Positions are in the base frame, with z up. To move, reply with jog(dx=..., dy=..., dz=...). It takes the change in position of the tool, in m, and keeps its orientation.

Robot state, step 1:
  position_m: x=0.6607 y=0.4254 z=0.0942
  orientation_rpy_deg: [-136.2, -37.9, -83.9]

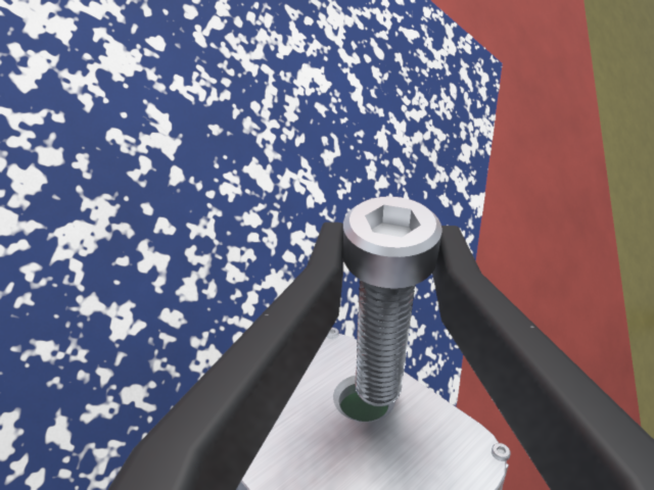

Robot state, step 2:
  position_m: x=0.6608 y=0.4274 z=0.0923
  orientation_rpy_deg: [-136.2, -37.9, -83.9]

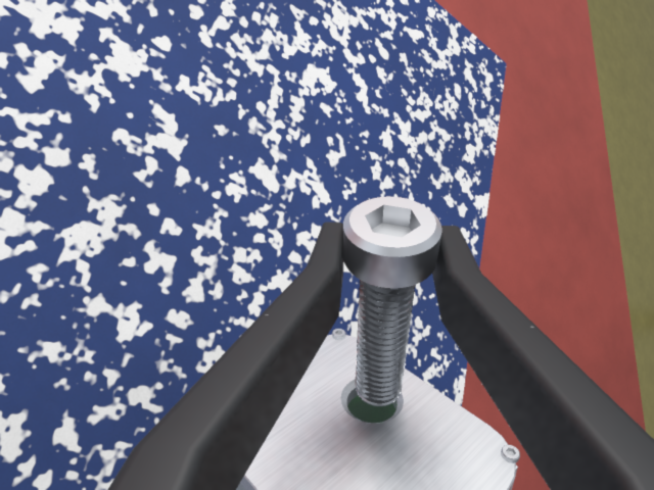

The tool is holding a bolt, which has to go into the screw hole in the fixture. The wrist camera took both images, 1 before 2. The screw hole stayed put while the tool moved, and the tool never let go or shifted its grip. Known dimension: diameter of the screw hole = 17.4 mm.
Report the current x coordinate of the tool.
0.6608
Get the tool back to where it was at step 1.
jog(dx=-0.0001, dy=-0.0020, dz=0.0019)
